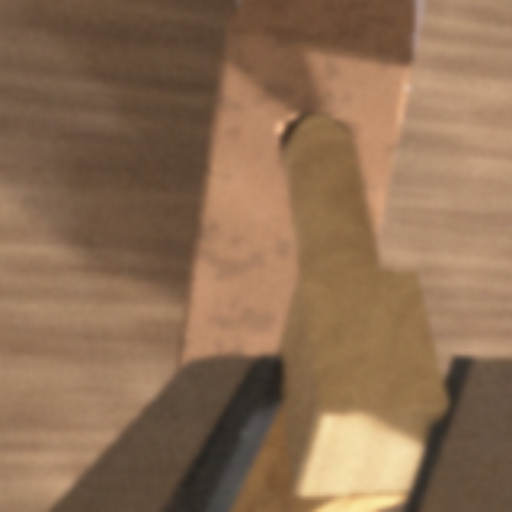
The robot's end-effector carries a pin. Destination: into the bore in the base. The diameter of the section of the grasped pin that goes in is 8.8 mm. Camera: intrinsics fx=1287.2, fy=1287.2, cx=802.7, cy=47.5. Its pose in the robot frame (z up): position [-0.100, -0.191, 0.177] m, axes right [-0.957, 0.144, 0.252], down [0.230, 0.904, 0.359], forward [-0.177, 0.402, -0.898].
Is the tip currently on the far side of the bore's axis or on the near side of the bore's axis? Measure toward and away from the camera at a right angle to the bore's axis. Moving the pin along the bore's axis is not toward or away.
Near side

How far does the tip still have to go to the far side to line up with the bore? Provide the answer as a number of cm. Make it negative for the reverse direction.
0.3

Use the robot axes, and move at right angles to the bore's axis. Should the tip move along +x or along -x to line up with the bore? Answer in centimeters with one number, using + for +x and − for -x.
0.1

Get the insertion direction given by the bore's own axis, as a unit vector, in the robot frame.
[0.00, 0.00, -1.00]

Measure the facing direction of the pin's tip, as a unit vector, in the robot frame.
[0.11, -0.26, -0.96]

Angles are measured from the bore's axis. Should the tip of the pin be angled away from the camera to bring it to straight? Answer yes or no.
yes

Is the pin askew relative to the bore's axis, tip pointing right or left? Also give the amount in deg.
12° left

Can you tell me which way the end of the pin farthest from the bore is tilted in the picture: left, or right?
Right

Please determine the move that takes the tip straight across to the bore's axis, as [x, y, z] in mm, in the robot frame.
[1.4, 3.1, 0.0]

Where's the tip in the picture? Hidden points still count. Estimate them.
[316, 128]

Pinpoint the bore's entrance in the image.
[314, 145]

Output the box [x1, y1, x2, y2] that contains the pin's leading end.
[297, 114, 336, 143]

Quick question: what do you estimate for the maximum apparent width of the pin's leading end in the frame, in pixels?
39

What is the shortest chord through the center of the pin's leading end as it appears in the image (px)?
29

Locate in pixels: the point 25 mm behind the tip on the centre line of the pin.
[339, 260]

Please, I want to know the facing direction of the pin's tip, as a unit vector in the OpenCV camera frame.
[-0.38, -0.55, 0.74]

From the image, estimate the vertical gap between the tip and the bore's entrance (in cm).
0.2

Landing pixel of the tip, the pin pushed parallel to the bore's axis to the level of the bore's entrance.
[318, 121]

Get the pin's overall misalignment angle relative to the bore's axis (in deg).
16
